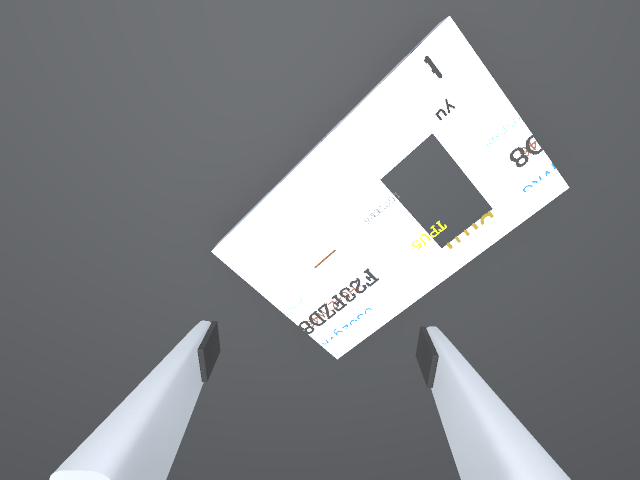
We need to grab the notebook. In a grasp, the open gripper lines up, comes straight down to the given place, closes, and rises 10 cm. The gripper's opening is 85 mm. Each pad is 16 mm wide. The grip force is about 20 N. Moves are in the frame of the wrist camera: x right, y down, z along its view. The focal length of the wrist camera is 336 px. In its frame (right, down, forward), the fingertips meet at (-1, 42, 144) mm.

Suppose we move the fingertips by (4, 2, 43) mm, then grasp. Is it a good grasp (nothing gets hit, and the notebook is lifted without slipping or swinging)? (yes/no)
no

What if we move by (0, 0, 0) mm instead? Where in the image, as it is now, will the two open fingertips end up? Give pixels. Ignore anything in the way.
(219, 336) and (417, 341)
